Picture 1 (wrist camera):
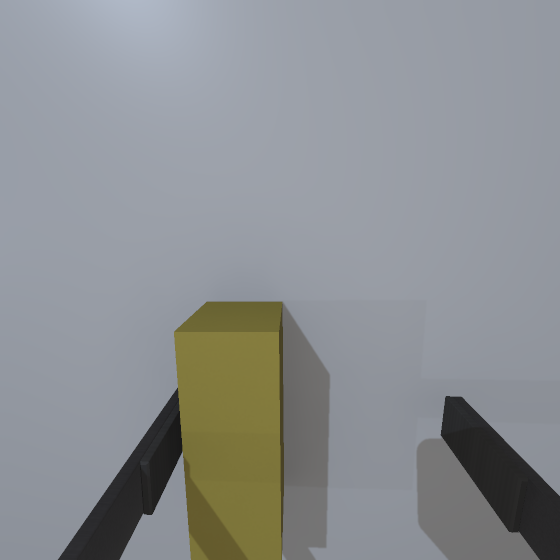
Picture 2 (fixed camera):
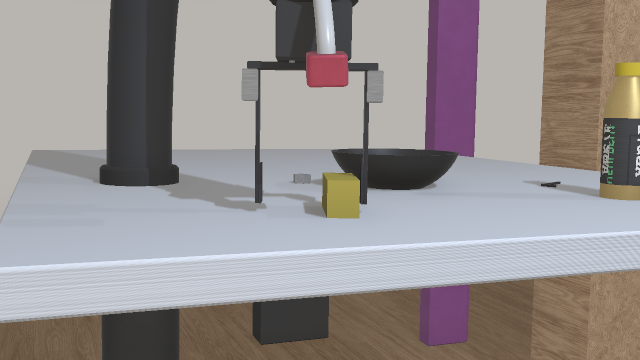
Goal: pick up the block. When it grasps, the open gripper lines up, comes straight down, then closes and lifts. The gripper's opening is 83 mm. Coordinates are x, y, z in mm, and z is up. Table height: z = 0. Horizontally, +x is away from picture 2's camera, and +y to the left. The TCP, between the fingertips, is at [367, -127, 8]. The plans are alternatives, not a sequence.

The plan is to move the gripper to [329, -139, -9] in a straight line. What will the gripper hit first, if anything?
The table

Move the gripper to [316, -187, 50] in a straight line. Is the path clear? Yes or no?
Yes

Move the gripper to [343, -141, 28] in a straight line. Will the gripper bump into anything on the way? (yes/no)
no

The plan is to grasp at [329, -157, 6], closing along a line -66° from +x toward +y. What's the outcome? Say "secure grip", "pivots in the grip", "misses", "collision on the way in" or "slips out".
slips out

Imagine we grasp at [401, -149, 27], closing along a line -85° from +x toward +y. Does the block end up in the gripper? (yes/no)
yes

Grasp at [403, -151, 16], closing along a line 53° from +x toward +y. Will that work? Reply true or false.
false

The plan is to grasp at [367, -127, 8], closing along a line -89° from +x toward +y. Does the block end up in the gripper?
Yes

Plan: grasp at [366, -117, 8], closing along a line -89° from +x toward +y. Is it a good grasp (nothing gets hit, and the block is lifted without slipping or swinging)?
No

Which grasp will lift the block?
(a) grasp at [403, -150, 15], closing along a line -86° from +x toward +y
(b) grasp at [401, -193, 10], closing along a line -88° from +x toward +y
(a)

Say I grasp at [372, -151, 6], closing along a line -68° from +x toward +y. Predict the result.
It's held firmly, and lifts cleanly.

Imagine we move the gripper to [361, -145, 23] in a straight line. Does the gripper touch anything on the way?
No

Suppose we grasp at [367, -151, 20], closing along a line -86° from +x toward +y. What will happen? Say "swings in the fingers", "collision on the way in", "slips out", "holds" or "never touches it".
holds
